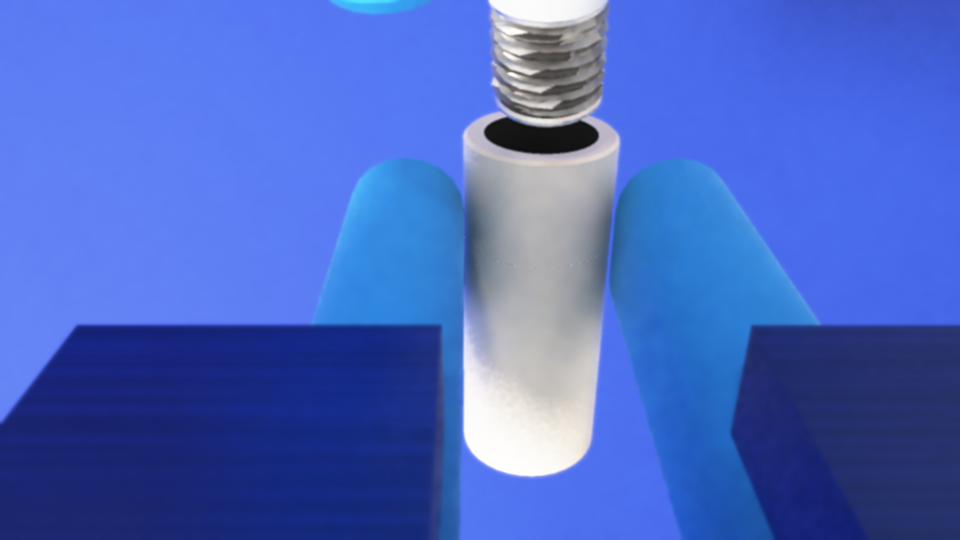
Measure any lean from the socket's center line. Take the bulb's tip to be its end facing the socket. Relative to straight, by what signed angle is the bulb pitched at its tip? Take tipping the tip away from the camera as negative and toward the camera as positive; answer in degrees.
-14.9°
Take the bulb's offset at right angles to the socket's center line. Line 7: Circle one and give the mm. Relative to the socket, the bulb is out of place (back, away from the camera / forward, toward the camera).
Forward, toward the camera, 6 mm
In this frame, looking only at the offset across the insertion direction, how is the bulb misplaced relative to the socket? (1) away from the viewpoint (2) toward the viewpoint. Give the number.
2
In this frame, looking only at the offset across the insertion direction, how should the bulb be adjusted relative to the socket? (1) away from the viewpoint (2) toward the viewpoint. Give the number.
1
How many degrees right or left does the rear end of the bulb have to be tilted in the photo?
1.8° right.
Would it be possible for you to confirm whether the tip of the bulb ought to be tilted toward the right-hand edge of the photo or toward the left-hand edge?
It ought to be tilted toward the left-hand edge.
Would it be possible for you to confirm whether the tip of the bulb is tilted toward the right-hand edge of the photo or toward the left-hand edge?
It is tilted toward the right-hand edge.
